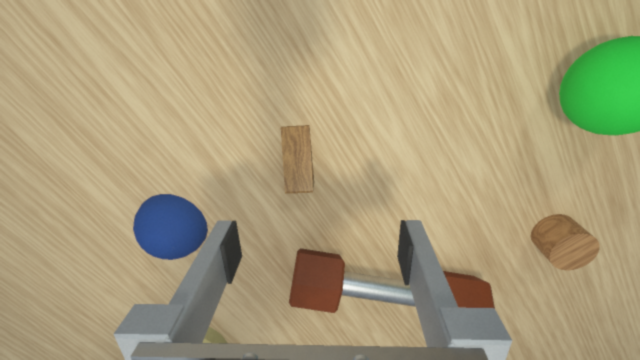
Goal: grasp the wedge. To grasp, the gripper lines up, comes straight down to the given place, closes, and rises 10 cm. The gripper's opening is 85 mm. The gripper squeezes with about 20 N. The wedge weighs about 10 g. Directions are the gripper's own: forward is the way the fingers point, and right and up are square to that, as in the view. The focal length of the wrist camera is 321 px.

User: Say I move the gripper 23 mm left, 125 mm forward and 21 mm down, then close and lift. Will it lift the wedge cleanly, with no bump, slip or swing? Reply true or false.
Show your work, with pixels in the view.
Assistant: Open fingertips: (254, 174) and (346, 173)
Their height above the table: 8 mm
Way in: clear.
The fingers overlap it by 13 mm from their tips.
Width at the pads: 25 mm
Once gripped, the pads press on it head-on.
Weight: about 10 g
Center of mass: (298, 165), 9 mm horizontally from the middle of where it's gripped
The pads can hold that.
Answer: true
